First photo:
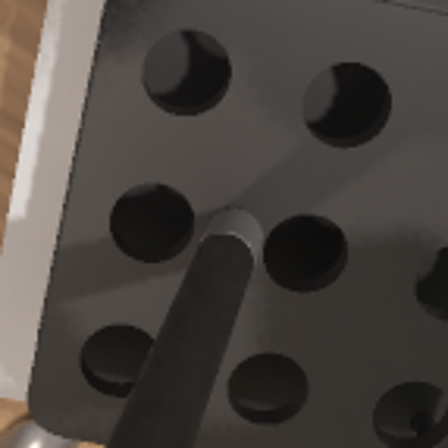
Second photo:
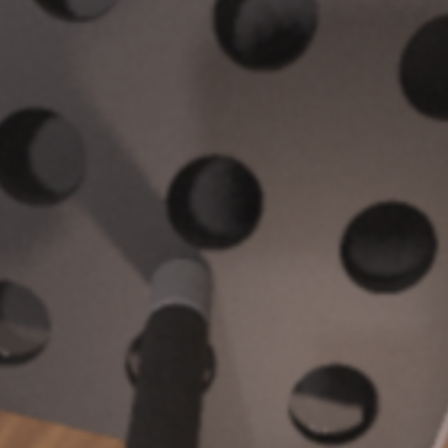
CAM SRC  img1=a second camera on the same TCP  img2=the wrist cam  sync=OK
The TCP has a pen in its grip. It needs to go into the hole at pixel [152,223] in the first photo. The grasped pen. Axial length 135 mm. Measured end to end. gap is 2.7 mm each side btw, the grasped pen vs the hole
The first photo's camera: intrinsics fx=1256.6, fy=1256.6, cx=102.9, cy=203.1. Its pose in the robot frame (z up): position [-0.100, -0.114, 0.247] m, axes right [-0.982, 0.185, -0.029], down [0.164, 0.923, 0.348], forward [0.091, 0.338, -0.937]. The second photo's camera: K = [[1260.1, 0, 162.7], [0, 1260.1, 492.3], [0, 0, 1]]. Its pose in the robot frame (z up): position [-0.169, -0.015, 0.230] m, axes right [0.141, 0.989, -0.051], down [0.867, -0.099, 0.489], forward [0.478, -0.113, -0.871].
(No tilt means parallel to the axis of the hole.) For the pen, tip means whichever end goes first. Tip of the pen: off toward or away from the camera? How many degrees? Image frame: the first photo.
Away, 3°
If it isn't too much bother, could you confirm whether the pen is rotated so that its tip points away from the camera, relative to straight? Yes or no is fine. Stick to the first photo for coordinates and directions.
Yes
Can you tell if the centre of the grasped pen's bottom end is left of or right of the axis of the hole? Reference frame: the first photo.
right
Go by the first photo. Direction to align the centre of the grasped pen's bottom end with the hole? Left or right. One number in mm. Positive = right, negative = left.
-14.3
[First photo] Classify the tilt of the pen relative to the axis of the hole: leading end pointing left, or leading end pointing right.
right
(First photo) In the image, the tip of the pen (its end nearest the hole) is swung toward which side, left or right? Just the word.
right
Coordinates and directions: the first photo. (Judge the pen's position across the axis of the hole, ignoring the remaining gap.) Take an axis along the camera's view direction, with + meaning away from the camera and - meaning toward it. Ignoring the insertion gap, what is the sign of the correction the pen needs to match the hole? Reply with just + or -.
-
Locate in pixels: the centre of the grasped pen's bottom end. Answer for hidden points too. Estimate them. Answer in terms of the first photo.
[235, 233]
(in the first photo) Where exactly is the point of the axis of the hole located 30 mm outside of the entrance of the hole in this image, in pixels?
[153, 294]
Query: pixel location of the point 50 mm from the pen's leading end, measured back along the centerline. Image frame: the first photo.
[186, 356]
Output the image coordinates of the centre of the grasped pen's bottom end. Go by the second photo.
[183, 282]
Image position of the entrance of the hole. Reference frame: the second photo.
[170, 365]
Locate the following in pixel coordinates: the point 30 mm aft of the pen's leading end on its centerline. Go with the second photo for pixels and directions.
[168, 397]
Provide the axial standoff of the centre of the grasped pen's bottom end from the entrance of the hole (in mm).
0.9 mm
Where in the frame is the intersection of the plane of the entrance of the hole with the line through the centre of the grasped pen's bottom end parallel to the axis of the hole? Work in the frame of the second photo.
[183, 280]
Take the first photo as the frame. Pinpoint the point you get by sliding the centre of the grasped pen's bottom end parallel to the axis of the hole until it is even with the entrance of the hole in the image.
[235, 231]
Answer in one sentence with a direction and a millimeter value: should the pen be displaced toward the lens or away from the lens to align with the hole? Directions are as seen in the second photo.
It should be displaced 14.7 mm away from the lens.
